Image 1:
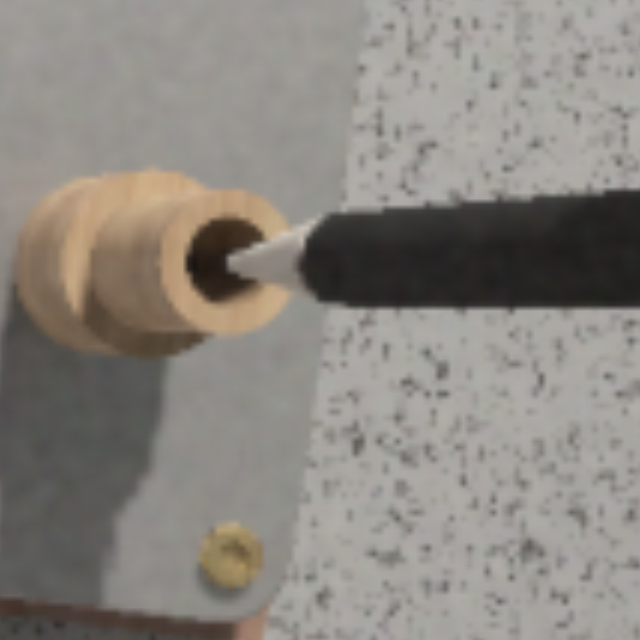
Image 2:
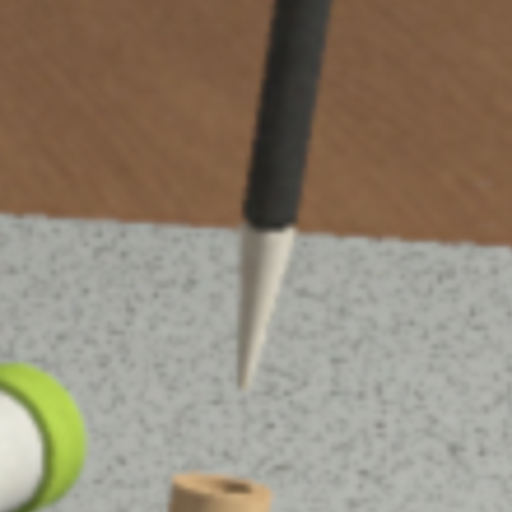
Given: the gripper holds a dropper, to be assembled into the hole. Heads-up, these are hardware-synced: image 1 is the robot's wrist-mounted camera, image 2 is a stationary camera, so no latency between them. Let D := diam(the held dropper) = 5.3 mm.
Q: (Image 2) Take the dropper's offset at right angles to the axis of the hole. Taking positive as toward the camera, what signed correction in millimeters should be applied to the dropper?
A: +3 mm
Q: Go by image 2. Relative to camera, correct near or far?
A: Near
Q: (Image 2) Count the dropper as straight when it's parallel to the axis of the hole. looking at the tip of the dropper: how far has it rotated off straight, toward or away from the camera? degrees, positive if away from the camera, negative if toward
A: +3°
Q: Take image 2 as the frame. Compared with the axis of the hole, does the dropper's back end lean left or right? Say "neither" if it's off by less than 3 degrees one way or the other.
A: neither
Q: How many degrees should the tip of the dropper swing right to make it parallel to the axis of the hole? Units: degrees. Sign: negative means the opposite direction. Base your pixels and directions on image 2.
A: 0
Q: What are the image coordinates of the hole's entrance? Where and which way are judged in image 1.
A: [229, 261]
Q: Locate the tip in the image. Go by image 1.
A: [235, 263]
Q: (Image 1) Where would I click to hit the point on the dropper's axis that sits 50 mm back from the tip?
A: [629, 248]
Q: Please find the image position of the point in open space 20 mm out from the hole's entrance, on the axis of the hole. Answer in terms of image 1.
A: [336, 258]
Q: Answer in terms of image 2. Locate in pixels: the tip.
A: [242, 388]
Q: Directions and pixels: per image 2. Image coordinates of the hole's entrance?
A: [222, 485]
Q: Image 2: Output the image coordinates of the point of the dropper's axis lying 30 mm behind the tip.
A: [289, 89]
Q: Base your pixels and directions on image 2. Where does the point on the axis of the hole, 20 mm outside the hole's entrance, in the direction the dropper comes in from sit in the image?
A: [254, 287]
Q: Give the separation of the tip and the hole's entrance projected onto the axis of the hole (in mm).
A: 9 mm
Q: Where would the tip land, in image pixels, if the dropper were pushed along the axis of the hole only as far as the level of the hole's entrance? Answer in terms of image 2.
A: [227, 480]
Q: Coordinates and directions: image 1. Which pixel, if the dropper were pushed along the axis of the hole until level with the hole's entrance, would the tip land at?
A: [189, 264]
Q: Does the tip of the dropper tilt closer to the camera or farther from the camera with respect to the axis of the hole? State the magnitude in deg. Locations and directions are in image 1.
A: Closer, 3 degrees
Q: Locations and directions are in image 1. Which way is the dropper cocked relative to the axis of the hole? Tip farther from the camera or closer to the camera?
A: Closer
